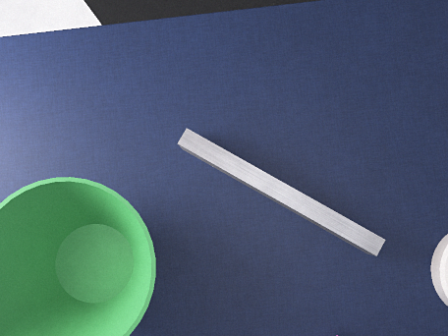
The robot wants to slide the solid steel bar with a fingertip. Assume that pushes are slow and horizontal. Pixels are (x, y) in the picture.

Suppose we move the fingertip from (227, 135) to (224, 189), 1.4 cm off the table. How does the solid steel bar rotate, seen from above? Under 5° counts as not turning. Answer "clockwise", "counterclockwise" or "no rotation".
counterclockwise
